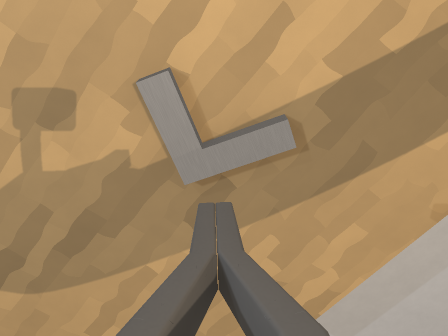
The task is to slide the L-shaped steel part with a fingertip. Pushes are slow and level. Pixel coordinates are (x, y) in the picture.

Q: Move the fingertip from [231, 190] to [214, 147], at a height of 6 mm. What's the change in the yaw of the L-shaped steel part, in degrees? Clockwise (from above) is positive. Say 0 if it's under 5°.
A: 0
